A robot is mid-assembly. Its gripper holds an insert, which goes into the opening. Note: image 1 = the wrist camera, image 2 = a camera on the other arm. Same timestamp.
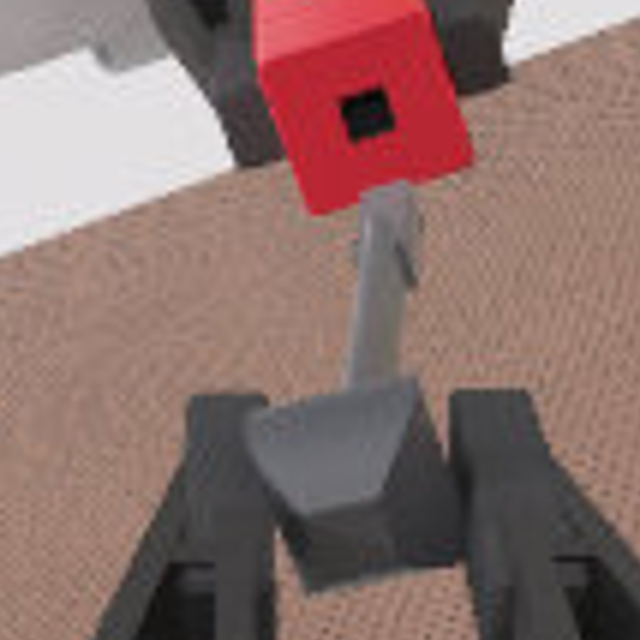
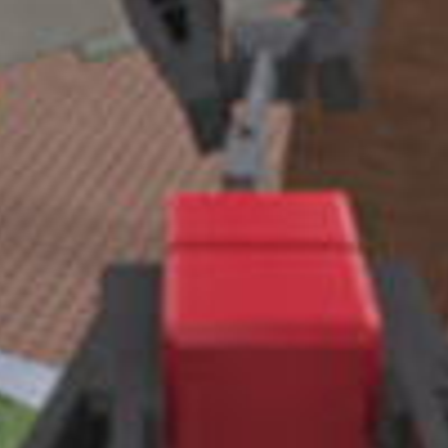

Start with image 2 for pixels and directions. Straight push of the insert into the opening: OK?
Not yet. Tilt the insert's tail end 8° left, pivoting on its tip. Move the insert 1 mm right and 1 mm towards the camera. Then guide it straight in.
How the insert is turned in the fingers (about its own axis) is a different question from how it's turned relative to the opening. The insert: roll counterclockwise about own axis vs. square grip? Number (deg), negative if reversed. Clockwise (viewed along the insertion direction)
18
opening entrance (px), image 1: (367, 114)
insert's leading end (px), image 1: (393, 205)
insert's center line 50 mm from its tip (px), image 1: (354, 521)
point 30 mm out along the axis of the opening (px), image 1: (391, 230)
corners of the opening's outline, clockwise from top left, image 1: (335, 100), (383, 84), (398, 129), (351, 144)
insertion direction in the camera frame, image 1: [-0.02, -0.30, 0.95]
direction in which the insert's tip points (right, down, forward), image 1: [0.11, -0.33, 0.94]
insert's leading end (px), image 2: (238, 190)
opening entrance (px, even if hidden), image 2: (253, 273)
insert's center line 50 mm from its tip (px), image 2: (269, 50)
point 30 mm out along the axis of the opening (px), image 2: (240, 155)
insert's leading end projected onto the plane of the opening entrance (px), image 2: (247, 282)
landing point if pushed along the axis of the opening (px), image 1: (375, 122)
